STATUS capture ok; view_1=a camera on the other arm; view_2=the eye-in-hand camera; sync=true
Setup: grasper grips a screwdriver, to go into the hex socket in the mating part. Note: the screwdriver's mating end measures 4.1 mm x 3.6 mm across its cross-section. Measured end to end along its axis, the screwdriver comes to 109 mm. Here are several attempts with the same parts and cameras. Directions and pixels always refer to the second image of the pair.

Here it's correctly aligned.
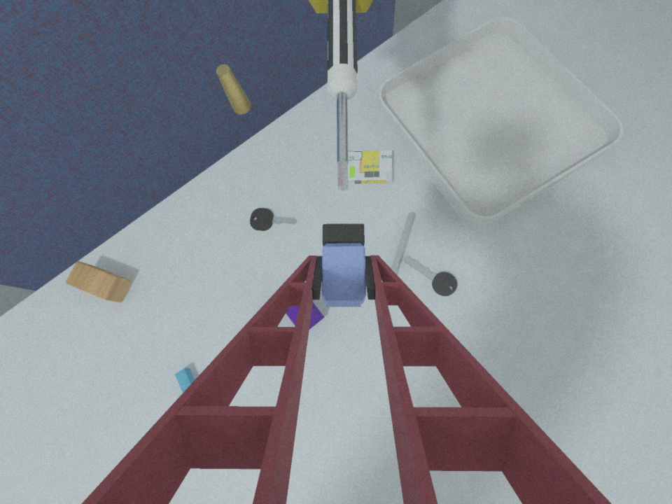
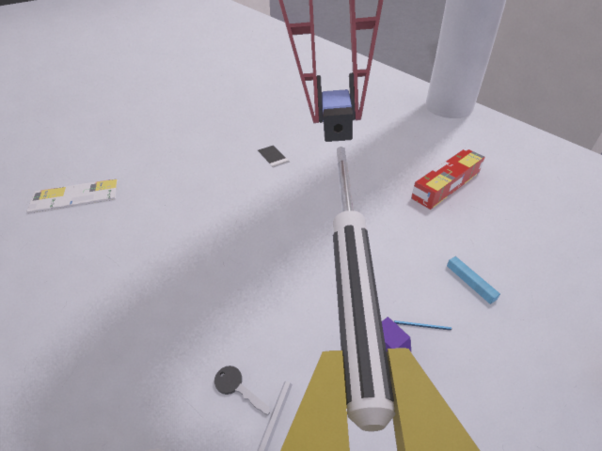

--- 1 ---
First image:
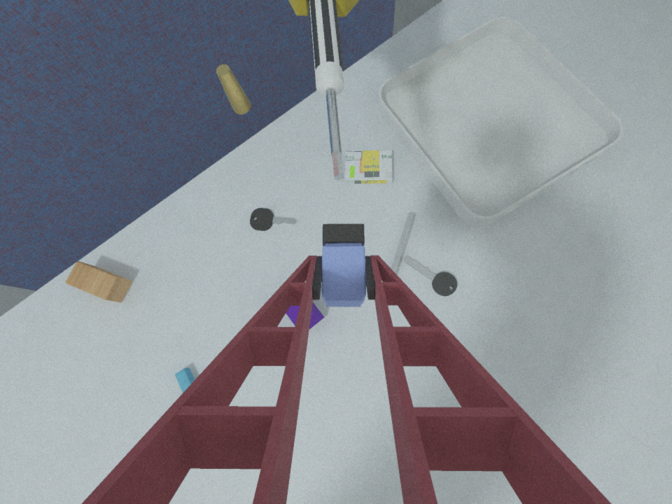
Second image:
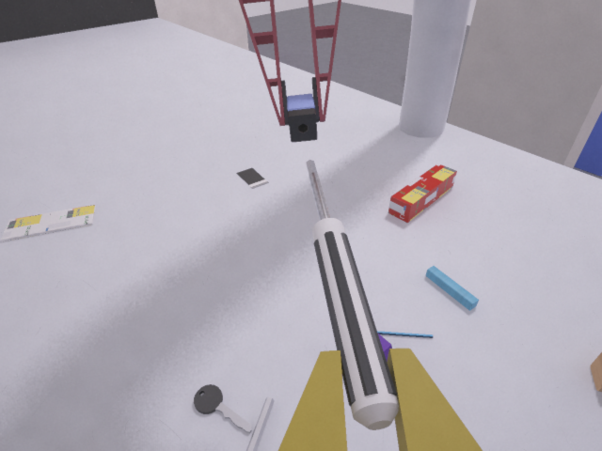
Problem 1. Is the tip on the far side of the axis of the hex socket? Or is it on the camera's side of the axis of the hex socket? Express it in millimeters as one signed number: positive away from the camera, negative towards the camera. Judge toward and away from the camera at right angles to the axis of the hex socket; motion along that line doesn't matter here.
4.5
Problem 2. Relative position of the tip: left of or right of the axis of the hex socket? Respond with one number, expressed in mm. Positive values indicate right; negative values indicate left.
1.3
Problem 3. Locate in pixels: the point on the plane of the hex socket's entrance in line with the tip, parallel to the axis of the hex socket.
[306, 136]
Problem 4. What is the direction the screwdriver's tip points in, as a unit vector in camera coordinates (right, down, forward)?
[-0.13, -0.68, 0.72]

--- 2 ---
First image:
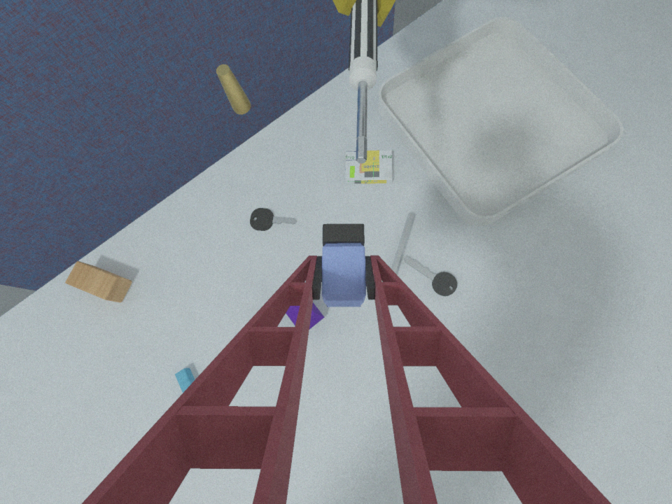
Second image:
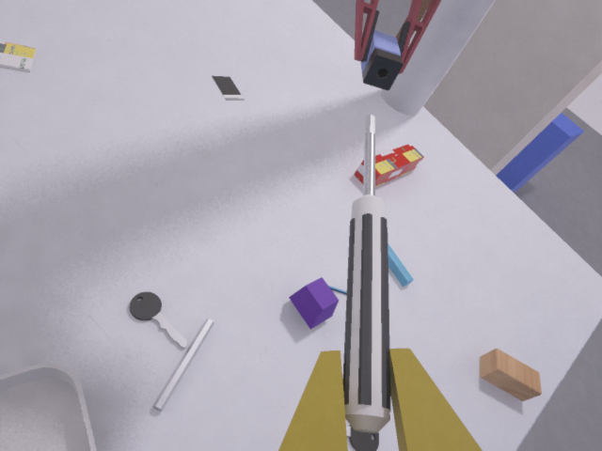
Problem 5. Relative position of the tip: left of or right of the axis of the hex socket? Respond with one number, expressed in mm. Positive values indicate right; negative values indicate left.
-7.7
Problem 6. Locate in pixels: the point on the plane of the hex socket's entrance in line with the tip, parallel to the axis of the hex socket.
[364, 76]
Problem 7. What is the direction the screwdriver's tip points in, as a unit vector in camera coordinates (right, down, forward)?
[0.10, -0.84, 0.53]
